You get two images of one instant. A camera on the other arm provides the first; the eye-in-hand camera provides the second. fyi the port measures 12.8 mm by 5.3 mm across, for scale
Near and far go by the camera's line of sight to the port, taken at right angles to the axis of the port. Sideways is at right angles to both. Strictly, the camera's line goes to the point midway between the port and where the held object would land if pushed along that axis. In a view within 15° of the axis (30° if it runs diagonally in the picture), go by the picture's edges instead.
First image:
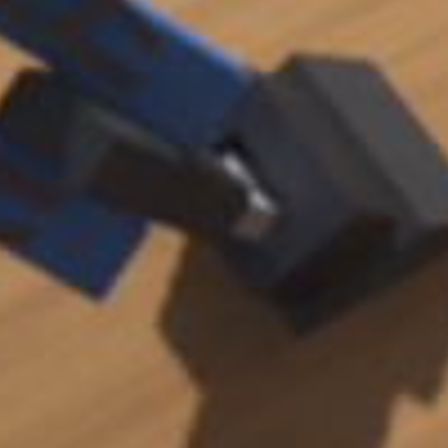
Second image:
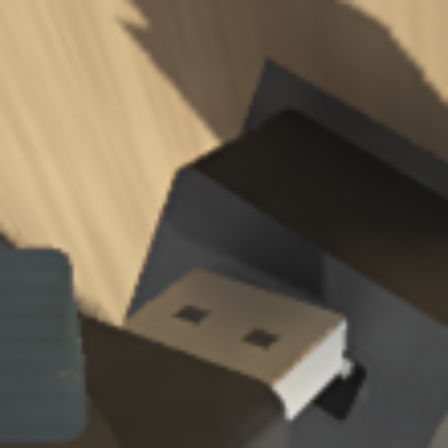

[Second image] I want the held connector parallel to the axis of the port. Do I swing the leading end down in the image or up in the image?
Down
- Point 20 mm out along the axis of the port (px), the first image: x=172, y=158
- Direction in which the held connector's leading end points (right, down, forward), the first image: [0.52, 0.15, 0.84]
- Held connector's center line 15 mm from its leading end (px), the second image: x=144, y=422
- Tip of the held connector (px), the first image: x=234, y=201
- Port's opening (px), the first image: x=248, y=180
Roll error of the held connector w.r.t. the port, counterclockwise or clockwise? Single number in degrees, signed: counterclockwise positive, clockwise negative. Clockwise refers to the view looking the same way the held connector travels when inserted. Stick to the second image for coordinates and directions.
15.5
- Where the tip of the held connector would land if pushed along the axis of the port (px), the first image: x=239, y=202
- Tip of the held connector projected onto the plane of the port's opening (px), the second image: x=278, y=309
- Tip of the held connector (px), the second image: x=268, y=317
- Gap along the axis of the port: 1.4 mm
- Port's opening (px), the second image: x=283, y=348
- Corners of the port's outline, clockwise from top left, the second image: x=222, y=272, x=370, y=369, x=344, y=424, x=201, y=328
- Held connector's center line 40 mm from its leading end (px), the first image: x=73, y=134
